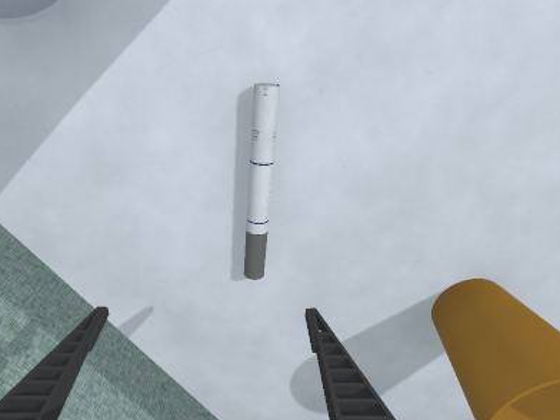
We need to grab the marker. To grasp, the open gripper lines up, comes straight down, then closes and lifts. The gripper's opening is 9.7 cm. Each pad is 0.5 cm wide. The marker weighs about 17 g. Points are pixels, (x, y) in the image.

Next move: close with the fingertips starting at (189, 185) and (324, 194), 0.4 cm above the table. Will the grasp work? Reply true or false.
true
